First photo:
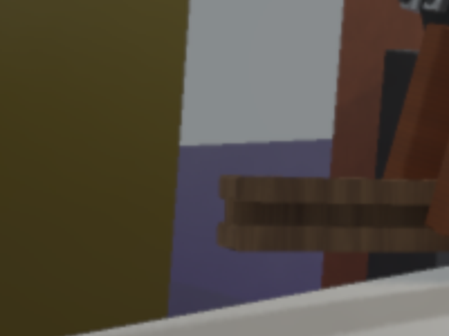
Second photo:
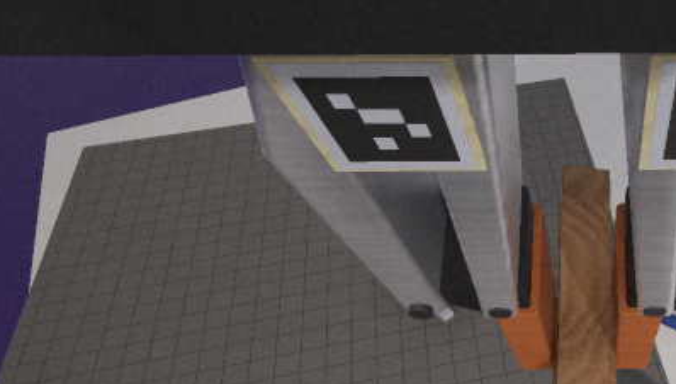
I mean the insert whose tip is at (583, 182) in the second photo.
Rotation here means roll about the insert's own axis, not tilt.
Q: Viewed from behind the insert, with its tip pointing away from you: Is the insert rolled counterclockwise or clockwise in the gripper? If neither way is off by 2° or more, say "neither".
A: Clockwise
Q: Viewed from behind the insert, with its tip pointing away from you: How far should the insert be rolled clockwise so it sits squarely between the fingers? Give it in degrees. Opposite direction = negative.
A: -9
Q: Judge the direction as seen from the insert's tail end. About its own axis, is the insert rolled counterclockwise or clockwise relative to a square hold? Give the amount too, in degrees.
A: Clockwise, 9°
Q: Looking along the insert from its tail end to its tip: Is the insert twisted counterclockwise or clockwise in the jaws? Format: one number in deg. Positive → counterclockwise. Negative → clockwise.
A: -9
